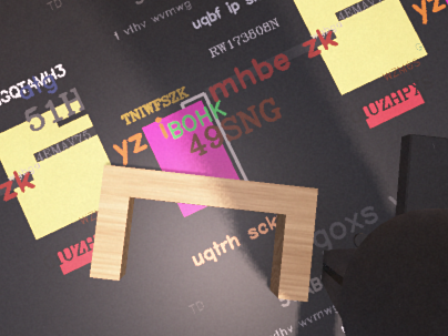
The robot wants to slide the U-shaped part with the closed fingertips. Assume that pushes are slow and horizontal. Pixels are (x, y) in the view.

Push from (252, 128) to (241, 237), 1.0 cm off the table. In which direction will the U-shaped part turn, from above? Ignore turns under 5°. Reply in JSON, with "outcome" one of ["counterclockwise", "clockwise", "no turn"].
{"outcome": "clockwise"}
